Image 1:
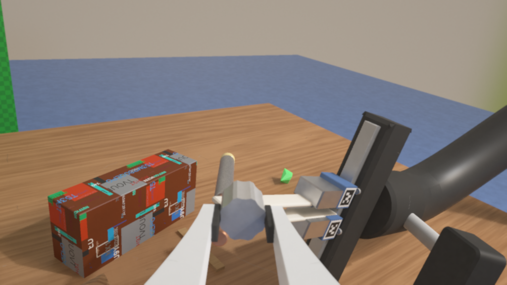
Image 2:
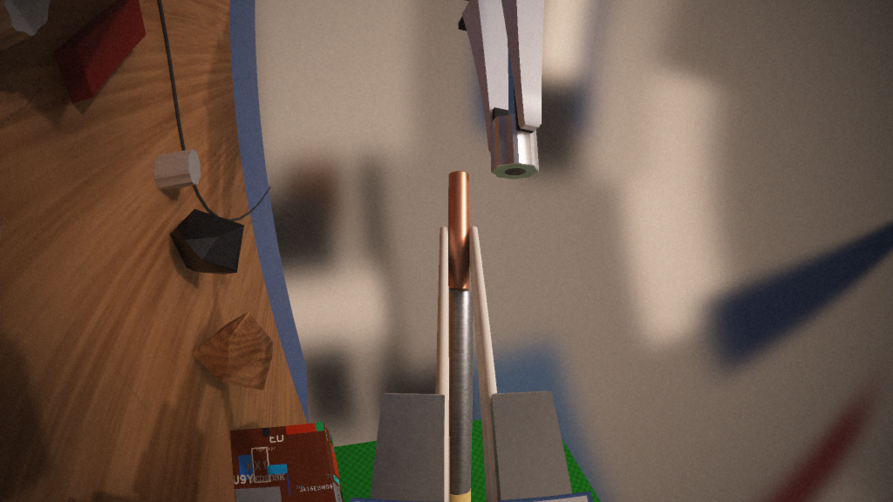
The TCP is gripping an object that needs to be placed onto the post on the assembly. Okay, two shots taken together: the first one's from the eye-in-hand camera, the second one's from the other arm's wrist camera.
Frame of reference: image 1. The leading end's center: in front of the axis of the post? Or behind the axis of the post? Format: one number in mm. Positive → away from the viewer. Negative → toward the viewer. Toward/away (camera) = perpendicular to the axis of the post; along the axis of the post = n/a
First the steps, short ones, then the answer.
Image 1: leading end at (242, 199), post at (219, 239)
Image 2: leading end at (515, 171), post at (458, 173)
Let g be the gap along the axis, d the offset away from image 1's camera, and s the offset to the right in image 1
s ≈ 9.3 mm
In image 1 it looks -17.7 mm out along the axis: 0.47 g + 0.88 d - 0.05 s = -17.7
In image 2 it looks 1.0 mm out along the axis: 0.94 g + 0.11 d + 0.32 s = 1.0
Solving: g = 0.2 mm, d = -19.7 mm
So: -19.7
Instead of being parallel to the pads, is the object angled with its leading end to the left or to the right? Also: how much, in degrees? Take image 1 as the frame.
0 deg
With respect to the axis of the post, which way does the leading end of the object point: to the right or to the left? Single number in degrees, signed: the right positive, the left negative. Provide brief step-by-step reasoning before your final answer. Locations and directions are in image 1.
Leading end at (242, 199)
20 mm back along its center line: (242, 219)
If it were straight, that would be at (242, 218)
The difference has a component of 0.2 px to the right
At about 2.57 px/mm, that's 0.2 / 2.57 = 0.1 mm
Its back end leans asin(0.1 / 20) = 0° that way
So: 0
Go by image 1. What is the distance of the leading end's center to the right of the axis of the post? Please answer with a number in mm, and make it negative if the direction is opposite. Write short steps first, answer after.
Leading end at (242, 199), post at (219, 239)
Gap along the axis ≈ 0.2 mm
Pushed straight on, it lands at (242, 199)
Its miss has a component of 21.0 px to the right
Scale that way ≈ 2.25 px/mm
Offset = 21.0 / 2.25 = 9.3 mm
So: 9.3
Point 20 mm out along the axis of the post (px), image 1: (216, 262)
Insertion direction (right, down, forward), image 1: [-0.04, -0.24, 0.97]
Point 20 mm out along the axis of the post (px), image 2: (458, 127)
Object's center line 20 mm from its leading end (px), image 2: (512, 125)
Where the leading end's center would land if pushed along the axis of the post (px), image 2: (515, 172)
